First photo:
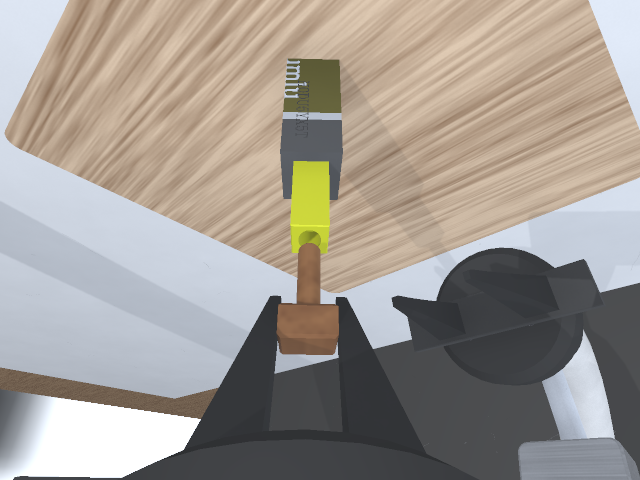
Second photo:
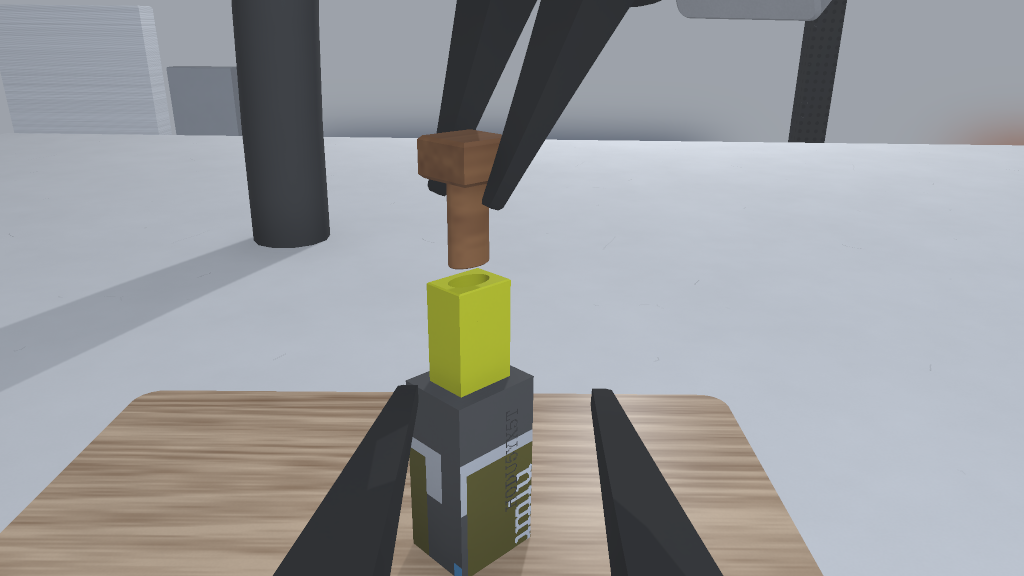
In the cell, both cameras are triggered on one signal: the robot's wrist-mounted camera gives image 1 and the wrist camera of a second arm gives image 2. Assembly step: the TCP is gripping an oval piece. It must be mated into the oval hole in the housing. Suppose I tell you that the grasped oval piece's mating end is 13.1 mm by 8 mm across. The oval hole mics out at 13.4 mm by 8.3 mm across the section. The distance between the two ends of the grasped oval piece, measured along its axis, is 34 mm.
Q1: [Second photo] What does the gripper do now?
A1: It's lined up and straight, so guide it straight in.
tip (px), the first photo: (309, 252)
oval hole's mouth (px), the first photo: (309, 240)
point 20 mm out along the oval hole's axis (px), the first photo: (308, 290)
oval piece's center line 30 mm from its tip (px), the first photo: (307, 333)
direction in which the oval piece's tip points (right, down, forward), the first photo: [0.01, -0.84, 0.54]
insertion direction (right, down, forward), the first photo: [0.01, -0.84, 0.54]
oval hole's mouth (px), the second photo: (468, 280)
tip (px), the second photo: (469, 263)
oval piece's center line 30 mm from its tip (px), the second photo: (467, 153)
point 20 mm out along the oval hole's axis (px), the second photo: (468, 209)
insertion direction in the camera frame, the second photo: [-0.01, 0.94, 0.35]
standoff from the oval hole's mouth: 5 mm
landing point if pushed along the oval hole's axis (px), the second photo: (469, 280)
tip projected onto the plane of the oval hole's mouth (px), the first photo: (309, 240)
